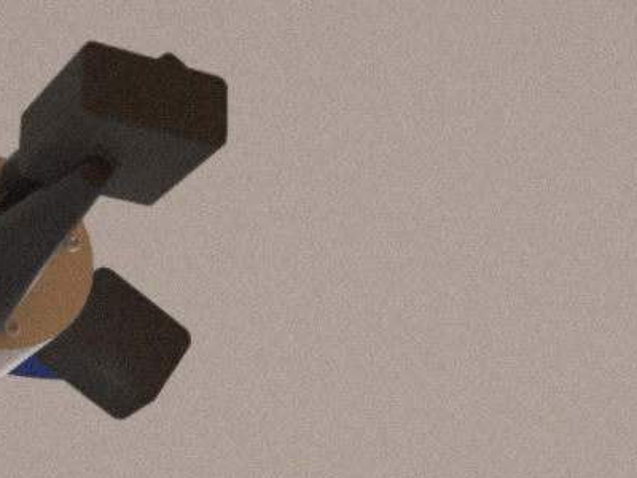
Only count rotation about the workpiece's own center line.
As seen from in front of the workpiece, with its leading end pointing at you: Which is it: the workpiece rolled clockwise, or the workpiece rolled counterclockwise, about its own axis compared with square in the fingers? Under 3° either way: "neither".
Counterclockwise
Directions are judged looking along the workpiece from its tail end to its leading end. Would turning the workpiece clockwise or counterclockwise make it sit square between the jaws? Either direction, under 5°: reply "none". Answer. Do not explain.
Counterclockwise
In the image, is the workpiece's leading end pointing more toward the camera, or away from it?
Toward
